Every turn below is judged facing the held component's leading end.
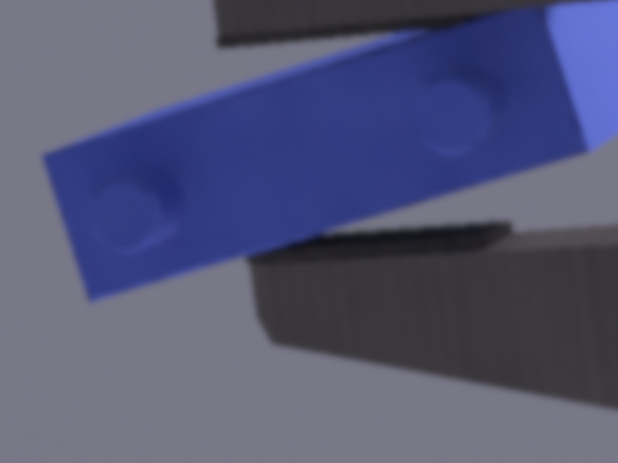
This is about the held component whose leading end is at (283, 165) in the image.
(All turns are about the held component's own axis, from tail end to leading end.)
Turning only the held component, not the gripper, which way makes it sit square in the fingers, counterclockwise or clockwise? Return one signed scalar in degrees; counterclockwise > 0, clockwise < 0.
-11
